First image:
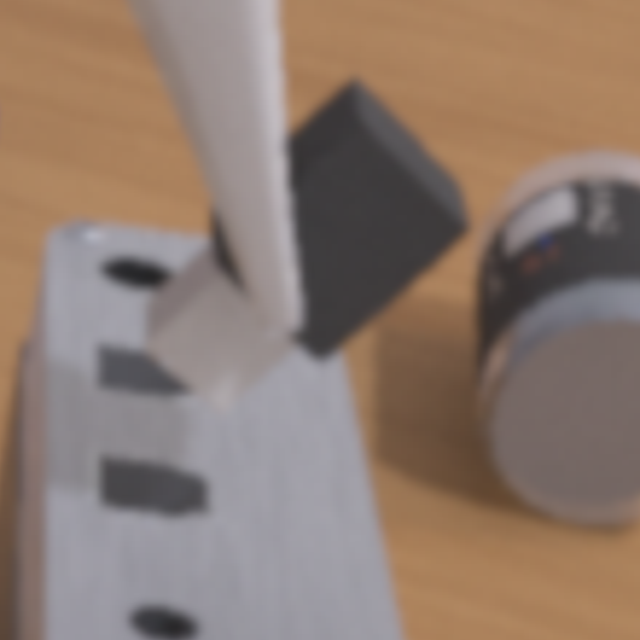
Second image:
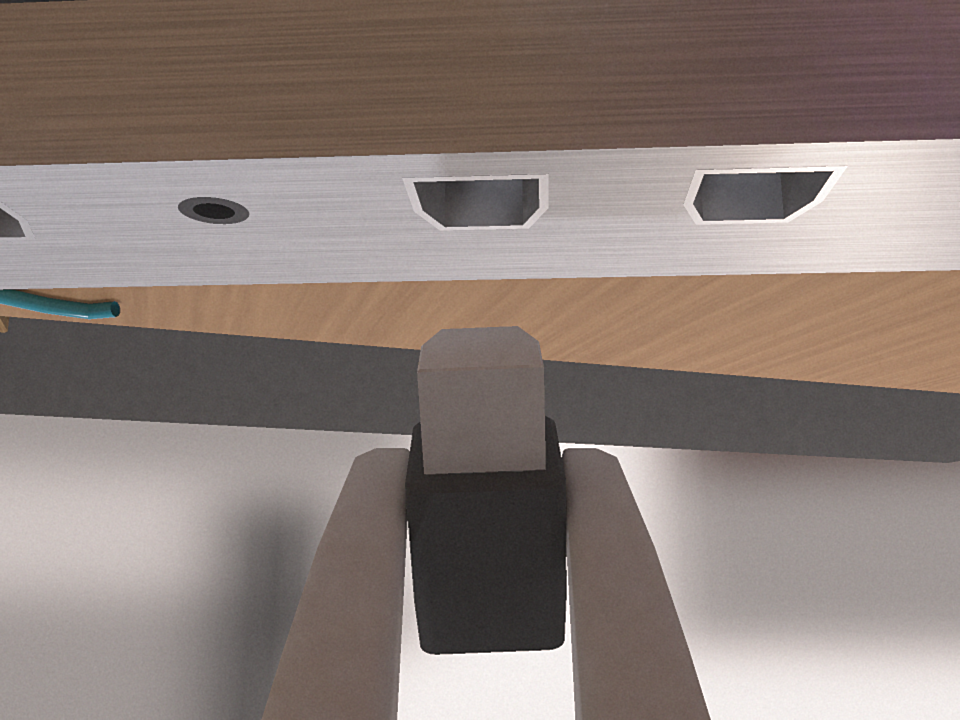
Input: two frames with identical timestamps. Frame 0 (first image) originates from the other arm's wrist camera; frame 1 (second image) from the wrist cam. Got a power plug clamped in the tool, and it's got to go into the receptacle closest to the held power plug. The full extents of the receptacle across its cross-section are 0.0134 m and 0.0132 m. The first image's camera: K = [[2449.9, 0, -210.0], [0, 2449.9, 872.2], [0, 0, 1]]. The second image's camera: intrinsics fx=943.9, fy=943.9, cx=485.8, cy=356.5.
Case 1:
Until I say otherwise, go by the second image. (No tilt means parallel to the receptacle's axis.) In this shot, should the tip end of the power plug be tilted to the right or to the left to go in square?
It should be tilted to the right.
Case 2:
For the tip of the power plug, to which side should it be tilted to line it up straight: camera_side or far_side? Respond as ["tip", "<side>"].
["tip", "far_side"]
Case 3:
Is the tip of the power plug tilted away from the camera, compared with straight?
No
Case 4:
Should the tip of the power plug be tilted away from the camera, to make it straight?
Yes
